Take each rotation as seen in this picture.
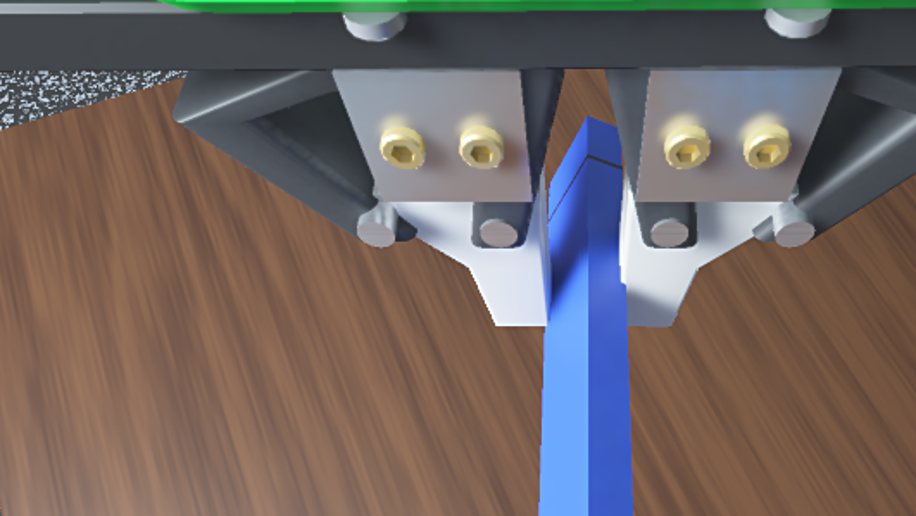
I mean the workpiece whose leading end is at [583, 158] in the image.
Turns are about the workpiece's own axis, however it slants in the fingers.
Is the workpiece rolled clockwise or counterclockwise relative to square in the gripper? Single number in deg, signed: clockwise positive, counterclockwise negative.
25
